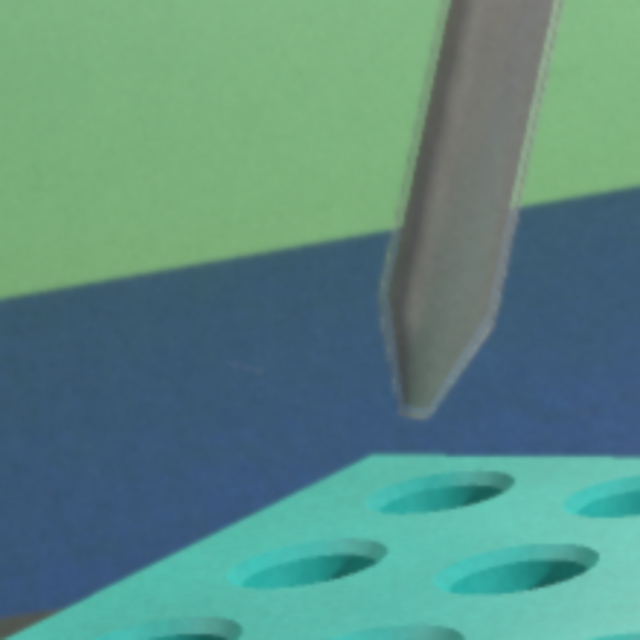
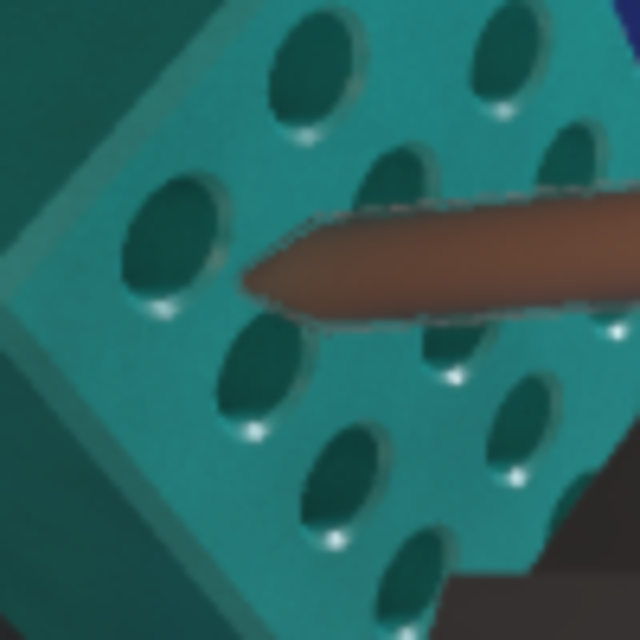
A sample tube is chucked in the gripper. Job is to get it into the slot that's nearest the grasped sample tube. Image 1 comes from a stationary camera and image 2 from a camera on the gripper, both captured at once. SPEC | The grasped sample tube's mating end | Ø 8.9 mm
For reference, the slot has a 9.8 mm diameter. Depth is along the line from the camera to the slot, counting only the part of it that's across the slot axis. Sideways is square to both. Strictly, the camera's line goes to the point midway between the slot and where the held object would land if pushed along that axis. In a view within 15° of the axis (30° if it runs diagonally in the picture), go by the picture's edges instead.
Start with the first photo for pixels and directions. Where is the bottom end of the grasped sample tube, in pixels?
(413, 415)
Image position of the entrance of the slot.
(440, 491)
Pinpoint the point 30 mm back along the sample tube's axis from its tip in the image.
(495, 31)
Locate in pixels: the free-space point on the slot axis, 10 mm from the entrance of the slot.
(421, 366)
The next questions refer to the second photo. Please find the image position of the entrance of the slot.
(178, 243)
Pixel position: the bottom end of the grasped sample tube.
(244, 281)
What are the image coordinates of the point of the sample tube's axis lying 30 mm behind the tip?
(566, 250)
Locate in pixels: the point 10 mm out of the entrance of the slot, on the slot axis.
(278, 280)
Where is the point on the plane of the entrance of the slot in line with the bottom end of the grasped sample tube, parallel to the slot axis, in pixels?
(181, 258)
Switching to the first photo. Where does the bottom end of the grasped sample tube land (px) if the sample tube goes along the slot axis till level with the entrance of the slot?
(425, 496)
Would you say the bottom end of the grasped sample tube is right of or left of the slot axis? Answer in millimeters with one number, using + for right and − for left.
-1
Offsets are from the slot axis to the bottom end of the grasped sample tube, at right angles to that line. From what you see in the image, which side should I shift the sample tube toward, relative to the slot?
The right
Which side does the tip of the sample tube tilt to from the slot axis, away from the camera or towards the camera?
towards
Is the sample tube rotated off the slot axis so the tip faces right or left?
left
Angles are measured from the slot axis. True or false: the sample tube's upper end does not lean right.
false
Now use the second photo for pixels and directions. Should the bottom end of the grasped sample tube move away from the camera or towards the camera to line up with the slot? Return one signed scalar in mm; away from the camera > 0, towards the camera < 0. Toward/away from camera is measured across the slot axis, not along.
-1
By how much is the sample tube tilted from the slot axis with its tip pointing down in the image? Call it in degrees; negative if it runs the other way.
19
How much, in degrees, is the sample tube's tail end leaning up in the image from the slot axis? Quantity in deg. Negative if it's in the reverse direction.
19
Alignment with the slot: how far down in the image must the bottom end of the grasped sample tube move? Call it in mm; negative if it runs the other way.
-1
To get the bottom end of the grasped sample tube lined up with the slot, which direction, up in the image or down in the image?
up
